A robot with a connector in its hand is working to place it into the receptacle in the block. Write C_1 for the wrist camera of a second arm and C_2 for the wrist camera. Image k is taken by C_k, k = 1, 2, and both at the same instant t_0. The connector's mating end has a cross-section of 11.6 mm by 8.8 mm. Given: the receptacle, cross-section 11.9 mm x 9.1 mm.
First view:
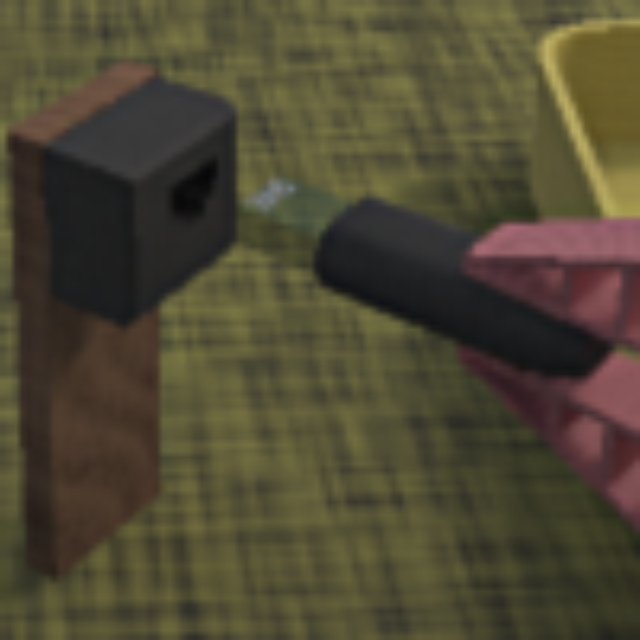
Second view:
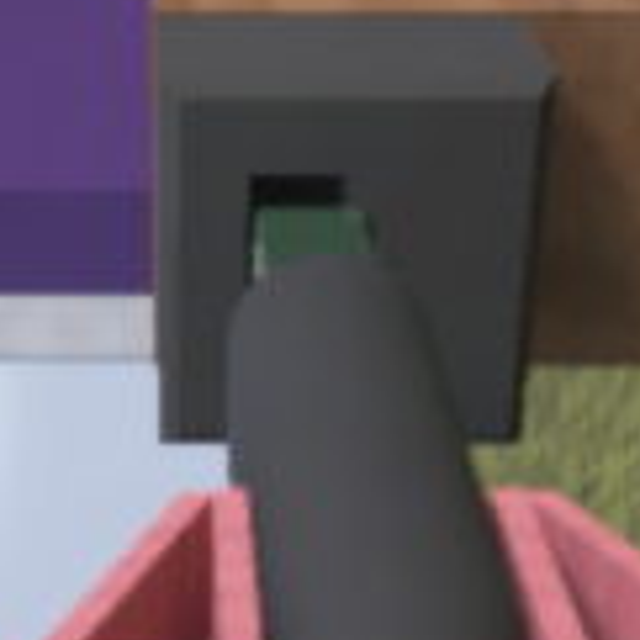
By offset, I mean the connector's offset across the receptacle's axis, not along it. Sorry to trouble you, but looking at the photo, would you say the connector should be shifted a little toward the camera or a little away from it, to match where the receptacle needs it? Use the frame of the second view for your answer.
away
